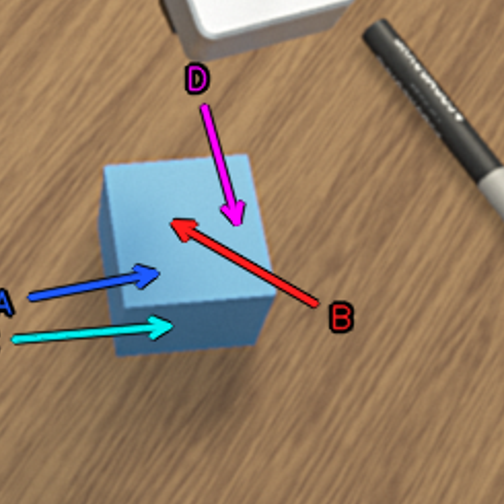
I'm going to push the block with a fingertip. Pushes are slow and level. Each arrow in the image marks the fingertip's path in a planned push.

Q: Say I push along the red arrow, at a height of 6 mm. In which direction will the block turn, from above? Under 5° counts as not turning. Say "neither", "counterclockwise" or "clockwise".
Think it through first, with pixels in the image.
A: The push goes from [314, 303] to [175, 223].
In the image, it goes mostly left.
The center of mass is at [180, 257]. Projected to the push's height, it's at [175, 277].
The push's line passes above the center of mass.
Pushing left, above the center of mass, turns it counterclockwise.
Answer: counterclockwise
